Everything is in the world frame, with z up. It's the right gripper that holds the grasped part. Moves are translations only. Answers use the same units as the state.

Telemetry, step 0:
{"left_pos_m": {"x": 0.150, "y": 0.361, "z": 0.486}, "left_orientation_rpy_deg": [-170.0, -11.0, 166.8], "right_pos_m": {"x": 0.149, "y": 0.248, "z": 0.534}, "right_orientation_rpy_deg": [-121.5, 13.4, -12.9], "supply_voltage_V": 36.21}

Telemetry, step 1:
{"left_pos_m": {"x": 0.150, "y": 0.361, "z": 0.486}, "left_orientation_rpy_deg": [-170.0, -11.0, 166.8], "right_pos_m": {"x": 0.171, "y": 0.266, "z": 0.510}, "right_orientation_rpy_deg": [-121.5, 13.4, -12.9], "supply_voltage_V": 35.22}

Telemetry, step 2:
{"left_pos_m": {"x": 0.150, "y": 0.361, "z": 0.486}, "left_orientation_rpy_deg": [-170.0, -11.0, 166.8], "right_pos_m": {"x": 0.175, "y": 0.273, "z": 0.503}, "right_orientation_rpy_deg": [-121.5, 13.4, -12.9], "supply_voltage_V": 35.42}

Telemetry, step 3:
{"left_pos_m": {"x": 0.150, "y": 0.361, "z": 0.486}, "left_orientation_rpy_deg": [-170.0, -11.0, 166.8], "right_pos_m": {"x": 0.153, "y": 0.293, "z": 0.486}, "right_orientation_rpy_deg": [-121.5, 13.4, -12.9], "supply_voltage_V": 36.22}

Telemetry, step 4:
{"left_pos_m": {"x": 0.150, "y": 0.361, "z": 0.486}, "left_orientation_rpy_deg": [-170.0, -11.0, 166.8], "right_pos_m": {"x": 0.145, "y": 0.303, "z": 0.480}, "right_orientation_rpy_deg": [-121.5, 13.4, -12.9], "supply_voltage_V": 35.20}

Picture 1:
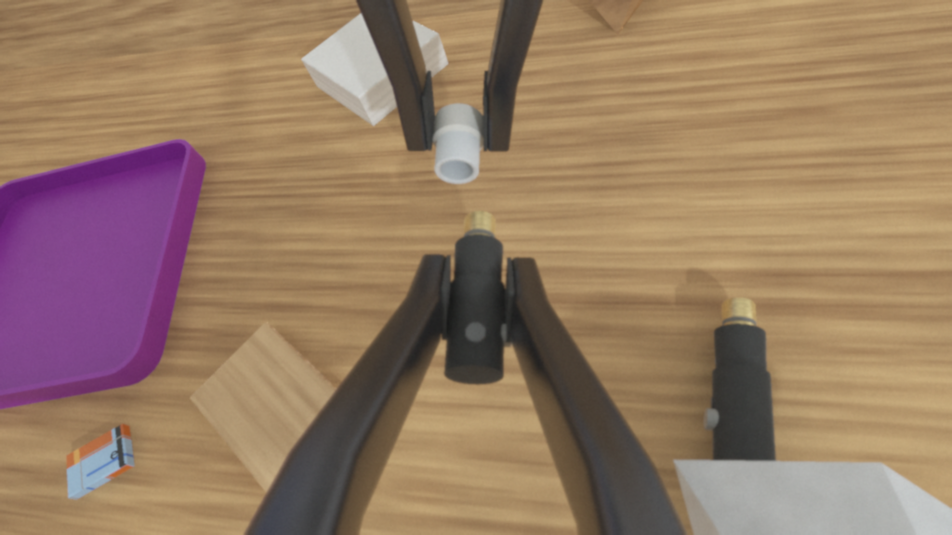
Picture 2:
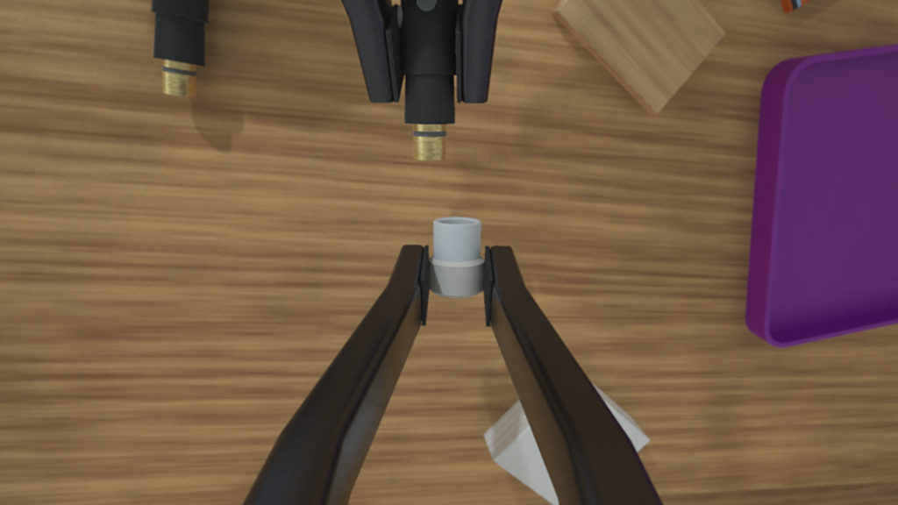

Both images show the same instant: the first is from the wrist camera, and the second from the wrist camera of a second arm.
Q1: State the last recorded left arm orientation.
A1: [-170.0, -11.0, 166.8]
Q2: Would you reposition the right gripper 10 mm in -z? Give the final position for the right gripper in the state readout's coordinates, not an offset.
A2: {"x": 0.145, "y": 0.303, "z": 0.470}
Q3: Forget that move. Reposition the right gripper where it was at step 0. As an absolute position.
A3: {"x": 0.149, "y": 0.248, "z": 0.534}
